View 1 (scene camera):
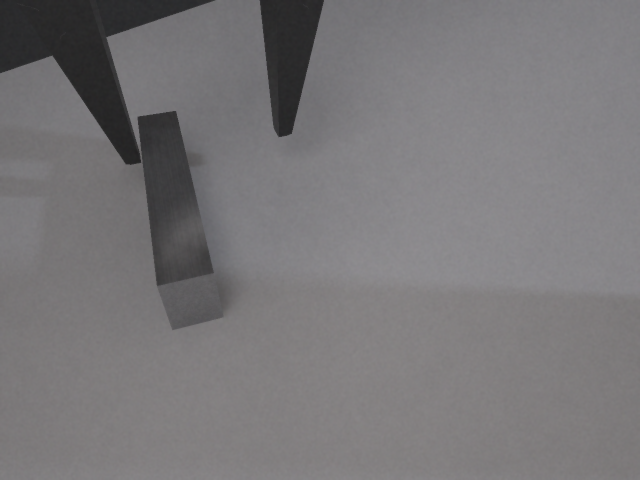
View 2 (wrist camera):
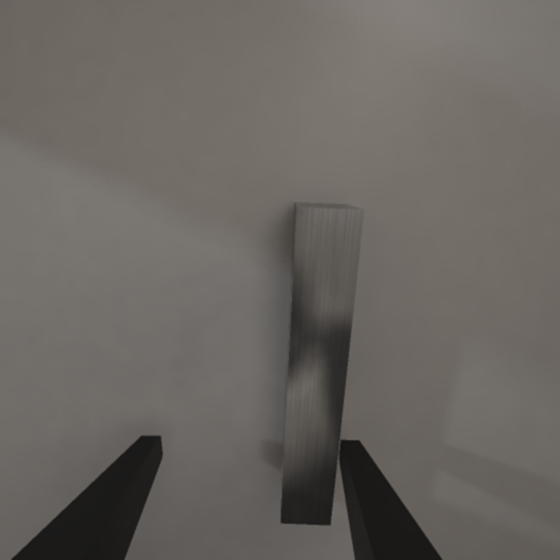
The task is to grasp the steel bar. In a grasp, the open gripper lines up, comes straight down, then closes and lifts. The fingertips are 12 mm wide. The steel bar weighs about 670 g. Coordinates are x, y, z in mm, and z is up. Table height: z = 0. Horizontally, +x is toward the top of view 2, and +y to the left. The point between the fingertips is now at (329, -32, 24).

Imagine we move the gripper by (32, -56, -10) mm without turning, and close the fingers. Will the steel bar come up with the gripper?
No.

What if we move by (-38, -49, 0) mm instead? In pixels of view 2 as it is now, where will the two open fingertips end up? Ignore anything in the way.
(277, 516) and (443, 520)
